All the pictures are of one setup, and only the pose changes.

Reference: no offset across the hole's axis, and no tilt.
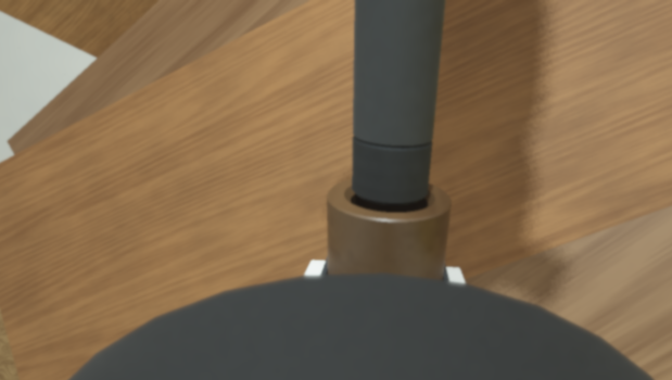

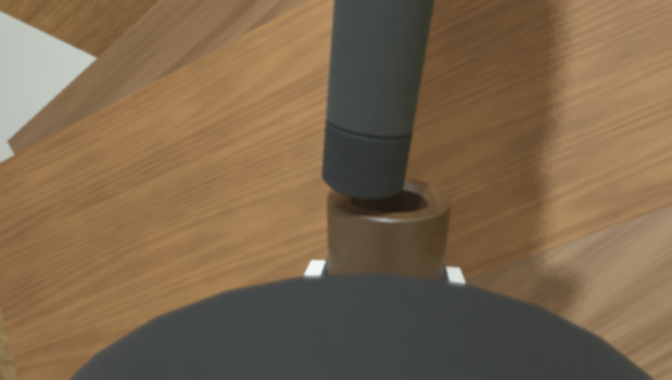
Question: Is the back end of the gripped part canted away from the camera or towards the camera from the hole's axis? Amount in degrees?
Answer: 4° towards
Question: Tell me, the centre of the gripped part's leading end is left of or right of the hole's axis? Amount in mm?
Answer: 6 mm left
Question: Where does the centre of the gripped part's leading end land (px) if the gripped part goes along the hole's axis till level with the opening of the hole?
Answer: (362, 205)
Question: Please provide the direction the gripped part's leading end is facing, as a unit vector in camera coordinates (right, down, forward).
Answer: [-0.16, 0.84, 0.52]

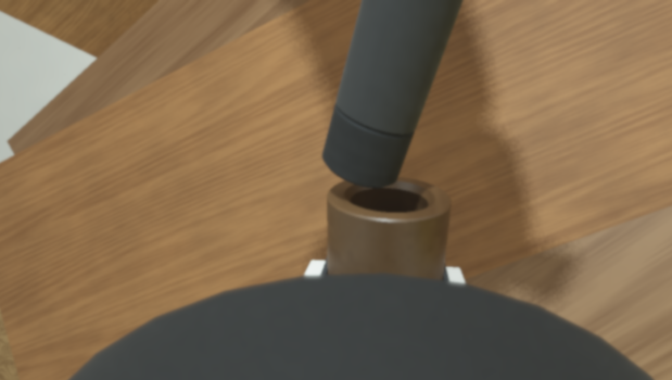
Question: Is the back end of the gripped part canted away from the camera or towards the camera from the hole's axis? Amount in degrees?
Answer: 9° towards
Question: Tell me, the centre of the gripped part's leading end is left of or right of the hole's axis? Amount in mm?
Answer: 7 mm left
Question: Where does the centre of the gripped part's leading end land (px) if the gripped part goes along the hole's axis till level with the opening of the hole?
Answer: (359, 194)
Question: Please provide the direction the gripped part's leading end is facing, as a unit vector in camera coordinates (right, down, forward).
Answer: [-0.33, 0.76, 0.56]

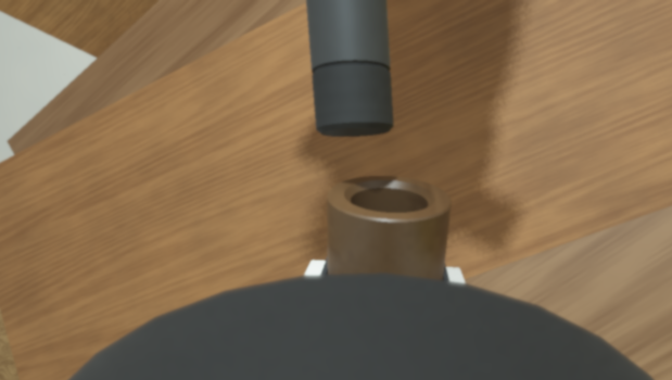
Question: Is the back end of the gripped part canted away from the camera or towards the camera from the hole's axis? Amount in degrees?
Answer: 21° away
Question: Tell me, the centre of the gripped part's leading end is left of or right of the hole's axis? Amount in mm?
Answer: 8 mm left
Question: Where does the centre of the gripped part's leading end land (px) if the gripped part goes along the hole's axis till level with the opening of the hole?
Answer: (354, 186)
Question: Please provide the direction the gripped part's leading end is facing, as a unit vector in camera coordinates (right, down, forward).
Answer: [0.05, 0.99, 0.14]

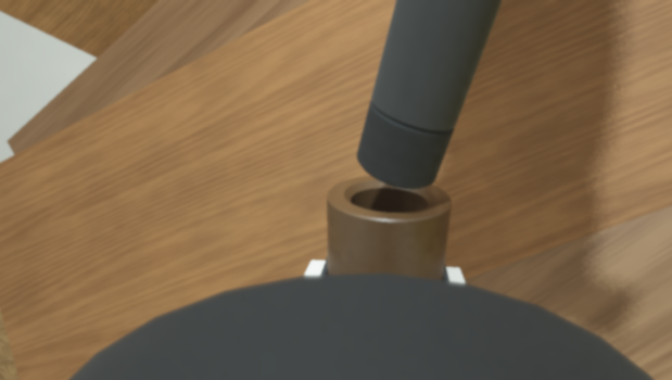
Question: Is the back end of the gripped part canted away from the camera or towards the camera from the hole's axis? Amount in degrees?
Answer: 8° towards
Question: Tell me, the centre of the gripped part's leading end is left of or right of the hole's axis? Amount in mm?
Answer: 1 mm right
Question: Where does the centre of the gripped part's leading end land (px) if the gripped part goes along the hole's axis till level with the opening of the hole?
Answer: (393, 204)
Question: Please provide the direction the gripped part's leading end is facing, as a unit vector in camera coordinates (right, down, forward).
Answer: [-0.29, 0.77, 0.57]

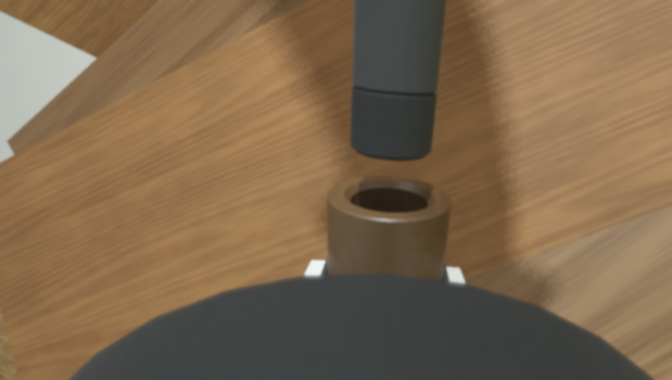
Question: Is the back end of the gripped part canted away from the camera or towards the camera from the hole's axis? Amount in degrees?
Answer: 2° away
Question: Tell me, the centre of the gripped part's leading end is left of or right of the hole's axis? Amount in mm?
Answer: 0 mm
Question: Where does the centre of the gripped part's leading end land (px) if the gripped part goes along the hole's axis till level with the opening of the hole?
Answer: (388, 198)
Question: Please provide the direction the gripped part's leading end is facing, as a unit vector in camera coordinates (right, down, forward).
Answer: [-0.08, 0.90, 0.44]

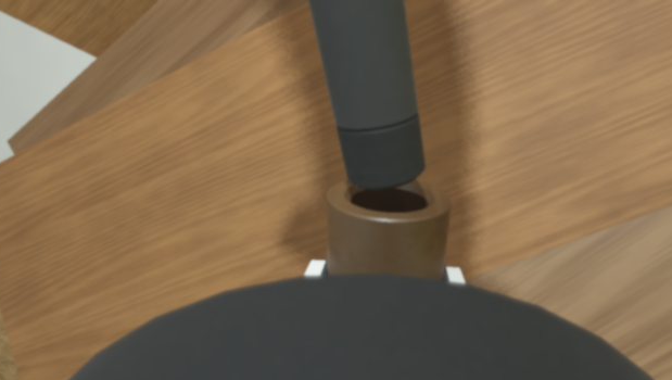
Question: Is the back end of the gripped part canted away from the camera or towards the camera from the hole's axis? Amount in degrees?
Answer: 4° towards
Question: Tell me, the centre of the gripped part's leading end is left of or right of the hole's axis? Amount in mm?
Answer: 1 mm left
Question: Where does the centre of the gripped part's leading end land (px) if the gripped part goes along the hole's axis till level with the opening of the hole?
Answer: (386, 197)
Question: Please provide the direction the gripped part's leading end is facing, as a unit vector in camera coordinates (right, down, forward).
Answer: [0.14, 0.84, 0.53]

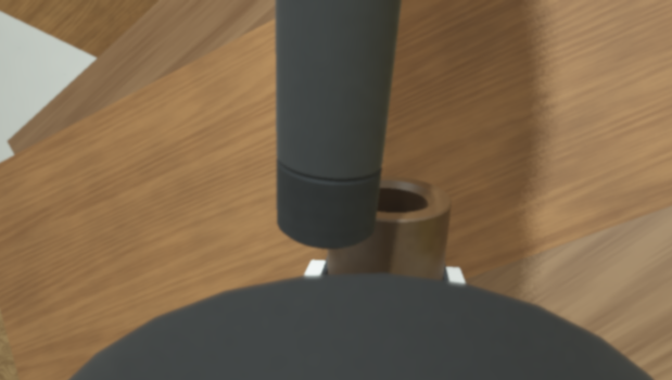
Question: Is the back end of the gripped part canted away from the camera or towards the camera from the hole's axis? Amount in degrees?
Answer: 5° towards
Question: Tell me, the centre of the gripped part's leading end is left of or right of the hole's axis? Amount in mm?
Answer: 12 mm left
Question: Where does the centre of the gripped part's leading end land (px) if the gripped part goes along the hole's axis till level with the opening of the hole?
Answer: (326, 239)
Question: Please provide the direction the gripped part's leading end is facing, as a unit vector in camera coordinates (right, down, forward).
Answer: [-0.14, 0.83, 0.53]
